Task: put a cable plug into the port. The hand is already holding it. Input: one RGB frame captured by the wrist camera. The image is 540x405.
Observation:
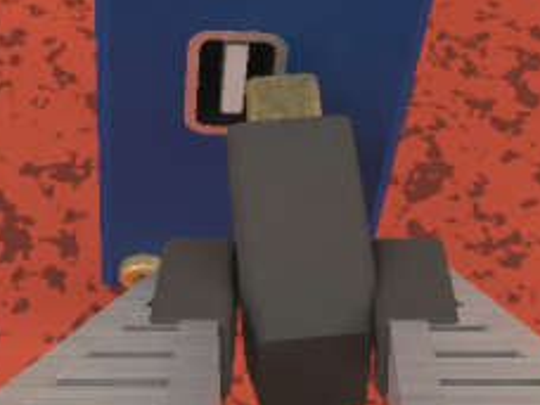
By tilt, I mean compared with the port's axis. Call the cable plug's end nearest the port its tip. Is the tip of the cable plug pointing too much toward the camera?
Yes
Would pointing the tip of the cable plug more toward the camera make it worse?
Yes
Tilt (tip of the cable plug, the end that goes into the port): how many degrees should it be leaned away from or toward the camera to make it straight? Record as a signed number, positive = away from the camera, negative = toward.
4°
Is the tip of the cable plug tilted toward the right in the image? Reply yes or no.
no
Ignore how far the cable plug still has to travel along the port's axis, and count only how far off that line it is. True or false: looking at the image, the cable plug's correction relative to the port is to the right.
False
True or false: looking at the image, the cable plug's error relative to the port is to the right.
True
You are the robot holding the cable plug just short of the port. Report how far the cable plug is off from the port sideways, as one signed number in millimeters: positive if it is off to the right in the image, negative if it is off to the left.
+5 mm
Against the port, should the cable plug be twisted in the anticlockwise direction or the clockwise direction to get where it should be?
clockwise
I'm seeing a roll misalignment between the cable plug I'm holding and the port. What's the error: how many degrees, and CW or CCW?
6° CCW
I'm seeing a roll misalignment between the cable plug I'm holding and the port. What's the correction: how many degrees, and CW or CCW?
6° CW
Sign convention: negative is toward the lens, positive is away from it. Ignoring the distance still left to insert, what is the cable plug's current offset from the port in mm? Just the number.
1
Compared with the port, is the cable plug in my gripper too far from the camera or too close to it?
It's too far from the camera.
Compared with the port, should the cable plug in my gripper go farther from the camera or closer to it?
It should go closer to the camera.
